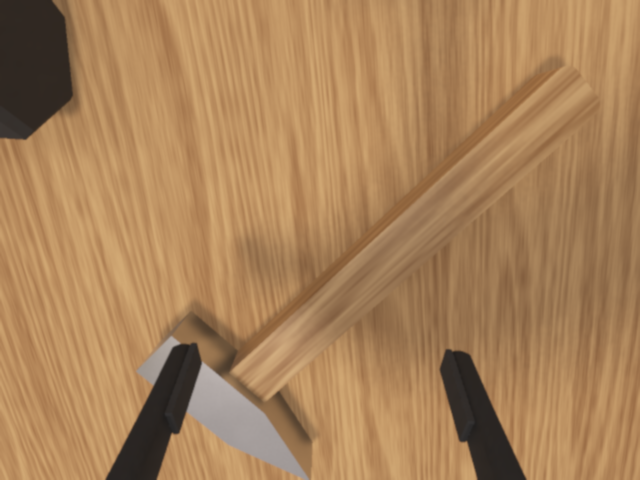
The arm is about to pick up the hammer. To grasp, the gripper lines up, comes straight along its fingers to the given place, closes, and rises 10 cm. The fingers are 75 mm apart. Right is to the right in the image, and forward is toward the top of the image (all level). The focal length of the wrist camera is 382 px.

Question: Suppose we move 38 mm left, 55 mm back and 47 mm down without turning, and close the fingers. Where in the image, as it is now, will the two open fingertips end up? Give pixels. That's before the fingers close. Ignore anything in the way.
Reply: [161, 401] and [321, 405]

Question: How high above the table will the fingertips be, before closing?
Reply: 13 mm

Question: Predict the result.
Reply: It's held firmly, and lifts cleanly.
